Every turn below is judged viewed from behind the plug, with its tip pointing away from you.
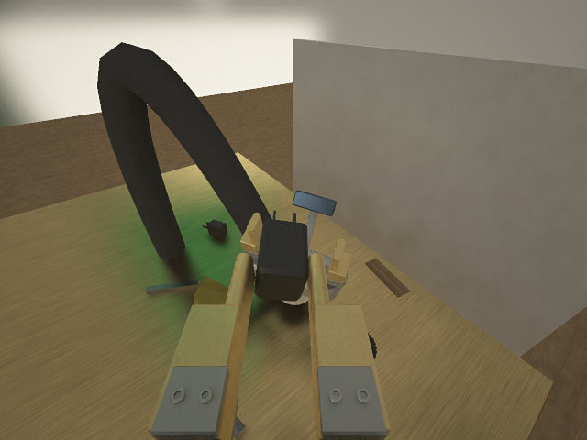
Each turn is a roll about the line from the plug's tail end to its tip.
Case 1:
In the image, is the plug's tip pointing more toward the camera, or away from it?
Away
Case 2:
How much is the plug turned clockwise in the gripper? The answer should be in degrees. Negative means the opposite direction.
9
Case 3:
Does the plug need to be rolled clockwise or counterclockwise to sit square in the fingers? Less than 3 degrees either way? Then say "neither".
Counterclockwise
